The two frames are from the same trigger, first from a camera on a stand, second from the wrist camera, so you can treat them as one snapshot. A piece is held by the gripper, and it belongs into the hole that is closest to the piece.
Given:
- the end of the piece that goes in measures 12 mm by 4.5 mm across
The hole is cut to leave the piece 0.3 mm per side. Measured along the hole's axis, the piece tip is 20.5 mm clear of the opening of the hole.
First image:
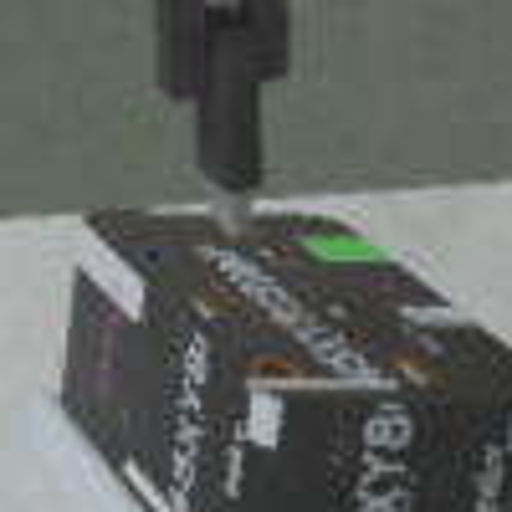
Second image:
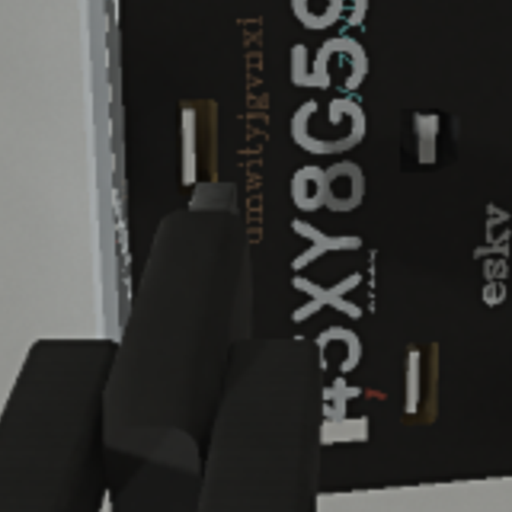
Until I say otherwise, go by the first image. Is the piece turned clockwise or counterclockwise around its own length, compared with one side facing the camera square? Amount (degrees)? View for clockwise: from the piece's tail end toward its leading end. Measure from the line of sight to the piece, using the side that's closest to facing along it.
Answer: Hard to tell from this view: somewhere between 0 degrees and 42 degrees counterclockwise. A closer look or another angle would help.

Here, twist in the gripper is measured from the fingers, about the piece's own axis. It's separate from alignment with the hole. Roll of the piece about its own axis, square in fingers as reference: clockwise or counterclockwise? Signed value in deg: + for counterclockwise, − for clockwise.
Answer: 0

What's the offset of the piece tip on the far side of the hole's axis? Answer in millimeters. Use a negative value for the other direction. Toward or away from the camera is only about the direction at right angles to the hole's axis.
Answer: -4

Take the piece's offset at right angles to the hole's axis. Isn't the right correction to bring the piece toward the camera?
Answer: No

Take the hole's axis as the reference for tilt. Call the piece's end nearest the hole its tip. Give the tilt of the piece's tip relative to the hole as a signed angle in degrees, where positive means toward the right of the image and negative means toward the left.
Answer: +8°

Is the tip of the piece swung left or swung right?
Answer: It's swung right.

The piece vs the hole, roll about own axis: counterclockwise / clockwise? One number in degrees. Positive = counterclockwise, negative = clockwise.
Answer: 3

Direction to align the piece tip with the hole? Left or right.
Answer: Left

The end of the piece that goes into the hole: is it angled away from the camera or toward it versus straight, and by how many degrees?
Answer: Away from the camera, 15°

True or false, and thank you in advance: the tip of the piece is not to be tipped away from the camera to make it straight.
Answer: True
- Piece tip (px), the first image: [230, 224]
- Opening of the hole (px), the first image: [209, 307]
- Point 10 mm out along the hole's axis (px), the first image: [214, 263]
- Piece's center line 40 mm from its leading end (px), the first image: [225, 56]
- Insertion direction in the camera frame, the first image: [-0.09, 0.98, 0.20]
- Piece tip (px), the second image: [219, 228]
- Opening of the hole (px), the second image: [196, 148]
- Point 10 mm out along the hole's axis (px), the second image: [205, 167]
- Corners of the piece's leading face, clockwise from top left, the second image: [196, 180], [236, 180], [241, 273], [203, 273]
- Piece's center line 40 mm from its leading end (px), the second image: [170, 431]
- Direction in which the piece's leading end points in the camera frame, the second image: [0.00, -0.49, 0.87]
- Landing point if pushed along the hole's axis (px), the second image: [200, 182]
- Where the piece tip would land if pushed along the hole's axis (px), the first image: [218, 315]

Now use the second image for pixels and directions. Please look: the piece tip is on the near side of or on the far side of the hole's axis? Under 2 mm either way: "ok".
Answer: Far side

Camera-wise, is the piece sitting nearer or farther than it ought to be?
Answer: farther
